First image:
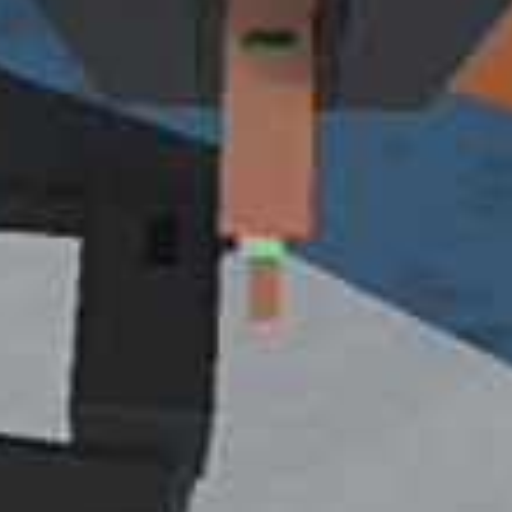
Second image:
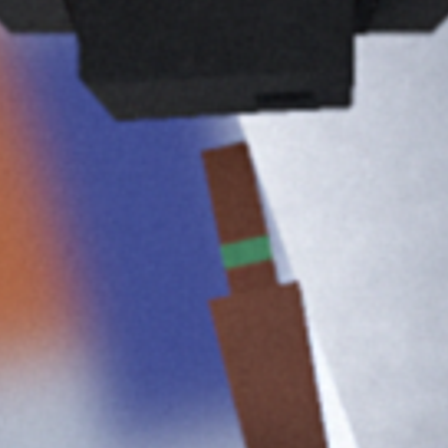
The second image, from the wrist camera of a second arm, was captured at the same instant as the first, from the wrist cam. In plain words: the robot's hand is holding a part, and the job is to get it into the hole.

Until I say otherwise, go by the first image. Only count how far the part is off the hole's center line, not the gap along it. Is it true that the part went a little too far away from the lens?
No
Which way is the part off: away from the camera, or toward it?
toward
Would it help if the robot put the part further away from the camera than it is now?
Yes
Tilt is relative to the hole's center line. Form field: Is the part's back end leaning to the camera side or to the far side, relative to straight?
The back end leans 10° to the far side.
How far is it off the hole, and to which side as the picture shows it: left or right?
10 mm to the right
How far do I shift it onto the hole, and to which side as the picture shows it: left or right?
10 mm to the left
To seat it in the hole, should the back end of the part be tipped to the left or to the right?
right
